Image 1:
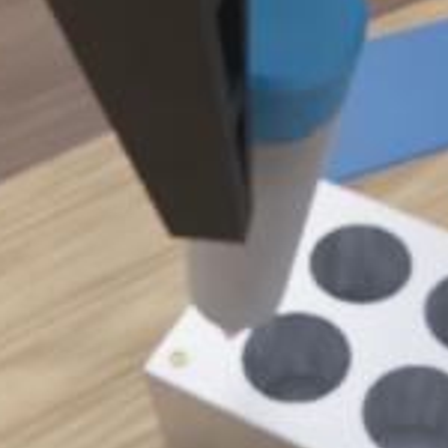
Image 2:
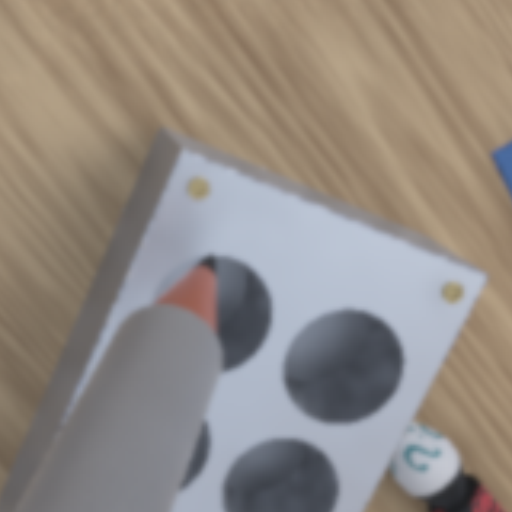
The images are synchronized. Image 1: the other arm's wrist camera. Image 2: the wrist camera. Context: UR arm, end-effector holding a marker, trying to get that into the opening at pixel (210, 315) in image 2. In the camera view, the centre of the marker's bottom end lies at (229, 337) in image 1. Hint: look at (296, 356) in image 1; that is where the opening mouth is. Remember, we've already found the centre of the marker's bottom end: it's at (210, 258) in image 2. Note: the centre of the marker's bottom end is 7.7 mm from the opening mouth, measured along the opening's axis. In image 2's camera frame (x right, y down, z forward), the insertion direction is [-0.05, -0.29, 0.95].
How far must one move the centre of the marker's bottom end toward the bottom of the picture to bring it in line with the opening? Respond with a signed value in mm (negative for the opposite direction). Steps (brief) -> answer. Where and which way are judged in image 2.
Leading end at (210, 258), opening at (210, 315)
Gap along the axis ≈ 7.7 mm
Pushed straight in, it lands at (204, 248)
Its miss has a component of 67.4 px toward the top of the picture
Scale that way ≈ 5.11 px/mm
Offset = 67.4 / 5.11 = 13.2 mm
=> 13.2
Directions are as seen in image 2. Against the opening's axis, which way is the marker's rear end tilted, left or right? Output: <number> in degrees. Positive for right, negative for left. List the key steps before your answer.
Leading end at (210, 258)
50 mm back along its center line: (149, 394)
If it were straight, that would be at (272, 346)
The difference has a component of 116.5 px left
At about 7.04 px/mm, that's 116.5 / 7.04 = 16.5 mm
Its rear end leans asin(16.5 / 50) = 19° that way, so its leading end points right
=> -19
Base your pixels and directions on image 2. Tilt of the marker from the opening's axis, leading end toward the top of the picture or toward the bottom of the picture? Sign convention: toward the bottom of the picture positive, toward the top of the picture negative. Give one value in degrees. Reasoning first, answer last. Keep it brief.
Leading end at (210, 258)
50 mm back along its center line: (149, 394)
If it were straight, that would be at (272, 346)
The difference has a component of 55.1 px toward the bottom of the picture
At about 6.68 px/mm, that's 55.1 / 6.68 = 8.2 mm
Its rear end leans asin(8.2 / 50) = 9° that way, so its leading end points toward the top of the picture
=> -9
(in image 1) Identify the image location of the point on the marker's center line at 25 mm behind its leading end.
(234, 303)
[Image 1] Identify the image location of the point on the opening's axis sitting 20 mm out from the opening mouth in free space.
(293, 299)
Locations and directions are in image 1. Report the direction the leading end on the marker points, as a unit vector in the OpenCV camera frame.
[-0.18, 0.17, 0.97]
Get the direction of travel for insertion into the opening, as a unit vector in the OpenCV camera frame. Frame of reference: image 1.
[-0.04, 0.51, 0.86]
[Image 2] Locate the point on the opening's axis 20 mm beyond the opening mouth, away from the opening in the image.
(230, 349)
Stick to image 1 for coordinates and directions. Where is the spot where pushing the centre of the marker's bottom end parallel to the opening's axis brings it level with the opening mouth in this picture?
(232, 358)
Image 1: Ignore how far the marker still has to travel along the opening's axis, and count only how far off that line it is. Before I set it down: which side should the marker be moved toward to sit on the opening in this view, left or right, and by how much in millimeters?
Right, 13.2 millimeters
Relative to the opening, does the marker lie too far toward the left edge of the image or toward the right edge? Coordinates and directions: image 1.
It lies too far toward the left edge.
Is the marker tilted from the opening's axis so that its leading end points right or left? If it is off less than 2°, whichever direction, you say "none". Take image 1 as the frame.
Left
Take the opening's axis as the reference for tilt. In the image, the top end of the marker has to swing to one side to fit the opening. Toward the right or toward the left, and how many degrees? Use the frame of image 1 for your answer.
Toward the left, 5°
